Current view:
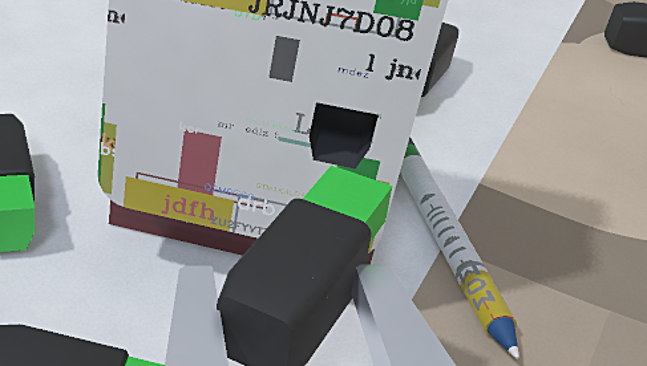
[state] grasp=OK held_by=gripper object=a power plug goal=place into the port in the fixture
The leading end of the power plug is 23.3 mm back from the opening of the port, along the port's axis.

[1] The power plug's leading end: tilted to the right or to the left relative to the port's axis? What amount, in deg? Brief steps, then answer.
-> Leading end at x=356, y=203
30 mm back along its center line: x=290, y=289
If it were straight, that would be at x=341, y=302
The difference has a component of 53.2 px to the left
At about 5.87 px/mm, that's 53.2 / 5.87 = 9.1 mm
Its tail end leans asin(9.1 / 30) = 18° that way, so its leading end points to the right
=> right, 18°

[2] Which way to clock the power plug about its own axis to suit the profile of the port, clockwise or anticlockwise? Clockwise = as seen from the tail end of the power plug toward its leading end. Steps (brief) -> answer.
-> Across its leading end, its midline runs from x=327, y=193 to x=387, y=214
Matched to the port, that would run from x=327, y=191 to x=387, y=215
So it's rolled about 4° anticlockwise
=> clockwise

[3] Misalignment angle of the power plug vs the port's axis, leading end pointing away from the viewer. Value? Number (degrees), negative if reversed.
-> -1

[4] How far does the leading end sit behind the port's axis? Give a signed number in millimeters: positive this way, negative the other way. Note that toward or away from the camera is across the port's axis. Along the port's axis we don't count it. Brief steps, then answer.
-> Leading end at x=356, y=203, port at x=340, y=137
Gap along the axis ≈ 23.3 mm
Pushed straight in, it lands at x=366, y=142
Its miss has a component of 1.0 px away from the viewer
Scale that way ≈ 3.93 px/mm
Offset = 1.0 / 3.93 = 0.3 mm
=> 0.3
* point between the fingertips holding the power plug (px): x=281, y=275
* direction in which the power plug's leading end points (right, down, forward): [0.56, -0.48, 0.68]
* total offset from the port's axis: 5.6 mm
